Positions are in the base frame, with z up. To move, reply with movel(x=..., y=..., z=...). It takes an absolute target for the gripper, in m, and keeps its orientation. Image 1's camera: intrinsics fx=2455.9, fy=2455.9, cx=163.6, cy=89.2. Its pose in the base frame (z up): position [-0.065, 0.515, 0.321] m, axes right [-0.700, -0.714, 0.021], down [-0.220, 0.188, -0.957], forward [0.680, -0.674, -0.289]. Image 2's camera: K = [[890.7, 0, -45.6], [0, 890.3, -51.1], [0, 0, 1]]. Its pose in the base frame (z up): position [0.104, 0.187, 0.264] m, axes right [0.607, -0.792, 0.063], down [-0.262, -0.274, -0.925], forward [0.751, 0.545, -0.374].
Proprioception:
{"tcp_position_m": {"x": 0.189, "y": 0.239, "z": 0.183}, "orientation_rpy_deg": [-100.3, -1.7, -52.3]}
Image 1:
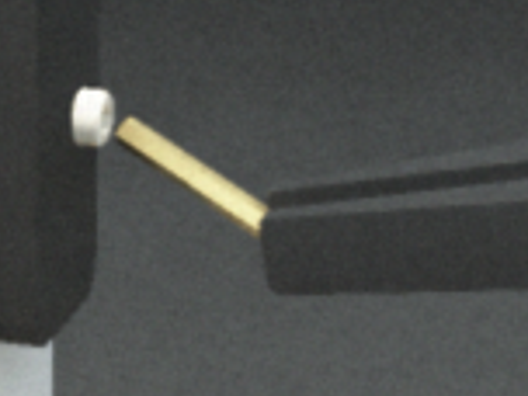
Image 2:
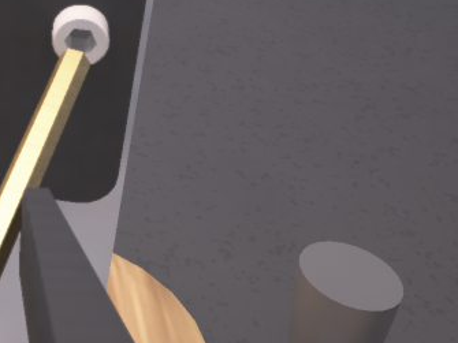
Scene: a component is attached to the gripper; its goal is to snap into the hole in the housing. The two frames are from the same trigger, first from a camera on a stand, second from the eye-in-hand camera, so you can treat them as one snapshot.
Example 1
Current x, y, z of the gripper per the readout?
{"x": 0.189, "y": 0.239, "z": 0.183}

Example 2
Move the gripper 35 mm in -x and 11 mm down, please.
movel(x=0.154, y=0.239, z=0.172)
